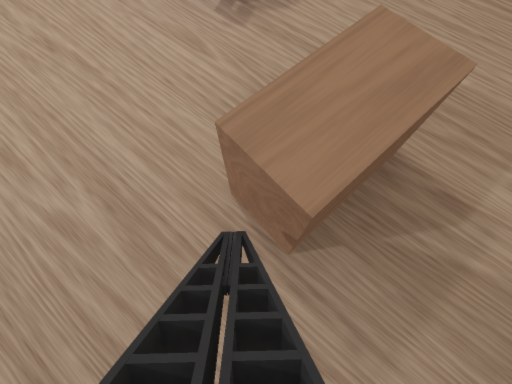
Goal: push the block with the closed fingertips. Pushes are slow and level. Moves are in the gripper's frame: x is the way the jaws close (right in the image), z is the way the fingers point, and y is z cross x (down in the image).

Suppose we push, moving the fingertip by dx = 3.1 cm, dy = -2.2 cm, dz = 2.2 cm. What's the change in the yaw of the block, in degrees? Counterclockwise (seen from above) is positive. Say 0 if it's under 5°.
0
